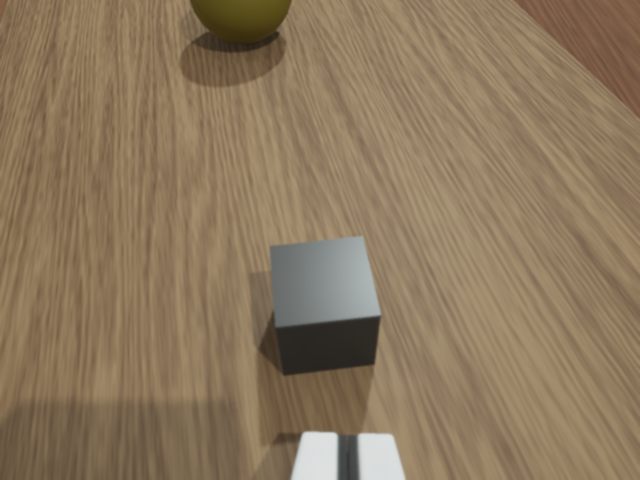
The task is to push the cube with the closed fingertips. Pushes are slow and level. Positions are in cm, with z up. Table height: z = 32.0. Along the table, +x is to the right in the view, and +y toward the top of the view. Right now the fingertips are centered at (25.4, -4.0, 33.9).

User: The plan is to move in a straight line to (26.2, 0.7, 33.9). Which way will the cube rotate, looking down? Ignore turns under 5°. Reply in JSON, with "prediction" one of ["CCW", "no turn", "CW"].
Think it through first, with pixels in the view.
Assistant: The push goes from (347, 457) to (367, 296).
In the view, it goes mostly up.
The center of mass is at (322, 306). Projected to the push's height, it's at (322, 297).
The push's line passes right of the center of mass.
Pushing up, right of the center of mass, turns it counterclockwise.
Answer: {"prediction": "CCW"}
